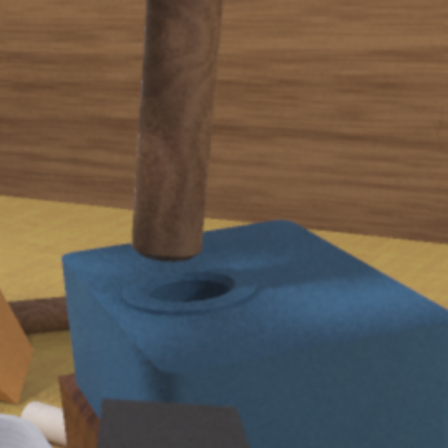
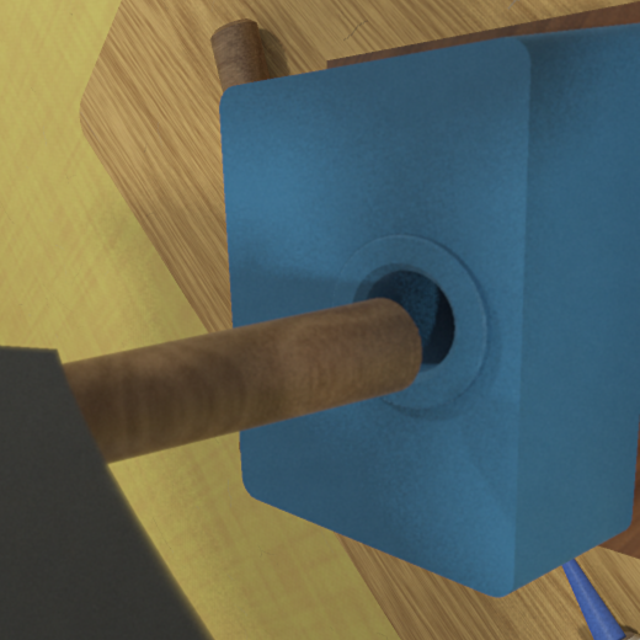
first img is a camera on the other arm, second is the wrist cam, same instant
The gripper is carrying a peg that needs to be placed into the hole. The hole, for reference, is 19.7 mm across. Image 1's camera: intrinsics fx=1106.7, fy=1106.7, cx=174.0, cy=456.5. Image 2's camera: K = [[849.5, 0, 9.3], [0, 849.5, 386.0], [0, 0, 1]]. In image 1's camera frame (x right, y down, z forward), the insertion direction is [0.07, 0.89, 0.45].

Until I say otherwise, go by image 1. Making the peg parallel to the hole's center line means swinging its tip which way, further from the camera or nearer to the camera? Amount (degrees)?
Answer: further, 2°
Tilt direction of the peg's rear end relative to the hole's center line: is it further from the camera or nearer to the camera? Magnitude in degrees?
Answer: further, 2°
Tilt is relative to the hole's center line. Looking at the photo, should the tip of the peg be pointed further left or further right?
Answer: It should be pointed further right.
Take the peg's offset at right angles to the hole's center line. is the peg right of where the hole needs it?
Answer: no
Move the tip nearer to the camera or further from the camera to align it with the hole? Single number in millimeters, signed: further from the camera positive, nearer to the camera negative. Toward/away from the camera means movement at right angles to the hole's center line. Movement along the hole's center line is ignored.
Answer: 0
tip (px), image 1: (165, 254)
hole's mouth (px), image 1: (189, 286)
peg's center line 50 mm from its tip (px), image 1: (182, 34)
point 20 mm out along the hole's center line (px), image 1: (183, 205)
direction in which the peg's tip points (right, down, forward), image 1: [-0.08, 0.90, 0.42]
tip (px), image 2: (392, 343)
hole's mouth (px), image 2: (401, 323)
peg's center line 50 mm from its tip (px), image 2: (142, 400)
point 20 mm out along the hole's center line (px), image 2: (324, 347)
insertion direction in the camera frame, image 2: [0.87, -0.24, 0.42]
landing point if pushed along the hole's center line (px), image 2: (424, 333)
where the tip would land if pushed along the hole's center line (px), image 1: (168, 288)
